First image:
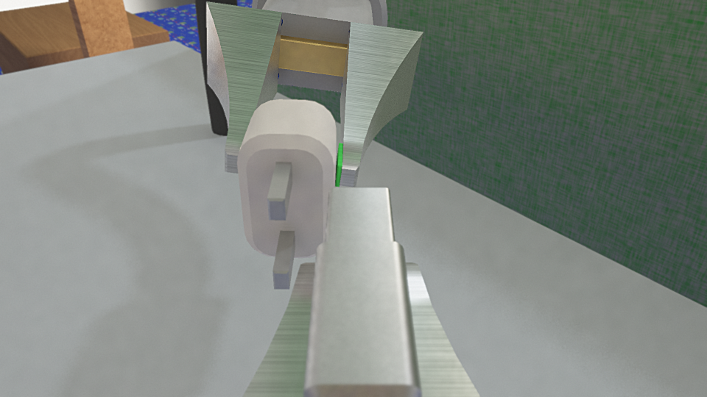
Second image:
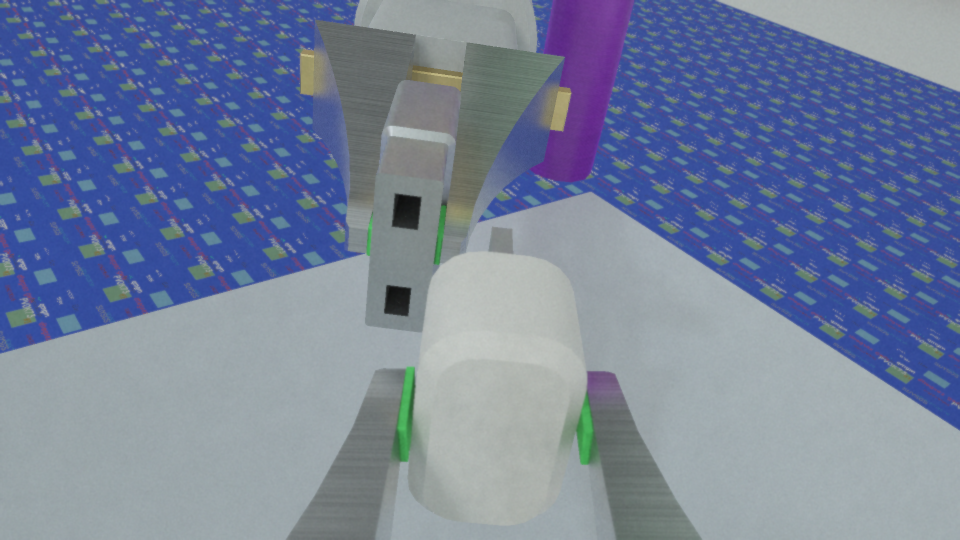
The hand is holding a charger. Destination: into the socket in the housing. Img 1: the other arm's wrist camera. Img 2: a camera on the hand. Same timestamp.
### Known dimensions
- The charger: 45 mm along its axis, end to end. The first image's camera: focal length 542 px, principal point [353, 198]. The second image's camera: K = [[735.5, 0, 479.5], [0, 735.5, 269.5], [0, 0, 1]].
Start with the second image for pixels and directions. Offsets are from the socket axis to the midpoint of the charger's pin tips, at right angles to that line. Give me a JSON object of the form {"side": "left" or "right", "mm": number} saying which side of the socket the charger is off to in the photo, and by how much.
{"side": "right", "mm": 19.4}
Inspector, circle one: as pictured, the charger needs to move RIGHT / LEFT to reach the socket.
Left
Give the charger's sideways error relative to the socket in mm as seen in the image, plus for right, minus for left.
+19.4 mm
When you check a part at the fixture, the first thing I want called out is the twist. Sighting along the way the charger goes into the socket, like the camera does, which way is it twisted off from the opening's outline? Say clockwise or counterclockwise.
counterclockwise
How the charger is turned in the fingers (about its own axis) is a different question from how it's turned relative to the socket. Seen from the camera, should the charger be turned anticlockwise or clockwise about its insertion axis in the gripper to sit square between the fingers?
Anticlockwise
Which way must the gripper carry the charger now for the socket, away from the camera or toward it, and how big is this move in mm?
Toward the camera, 1.9 mm.
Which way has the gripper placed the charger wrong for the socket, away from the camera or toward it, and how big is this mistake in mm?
Away from the camera, 1.9 mm.
